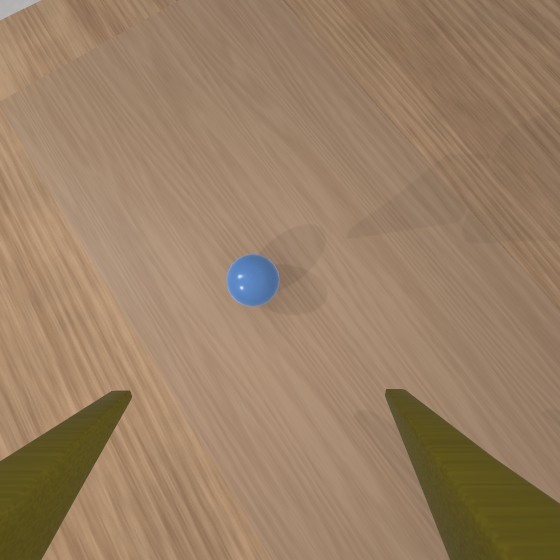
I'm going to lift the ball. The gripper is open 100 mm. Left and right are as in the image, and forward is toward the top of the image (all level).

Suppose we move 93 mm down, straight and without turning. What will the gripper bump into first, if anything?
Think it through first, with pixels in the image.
Path of the gripper's tip: (257, 393) to (269, 356)
Height above the table: 86 mm to -7 mm
After 85 mm, a finger hits the table at (337, 359).
Answer: The table

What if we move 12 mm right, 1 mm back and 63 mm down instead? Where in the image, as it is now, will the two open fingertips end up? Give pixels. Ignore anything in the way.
(209, 366) and (364, 365)

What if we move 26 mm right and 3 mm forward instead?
(196, 384) and (450, 383)
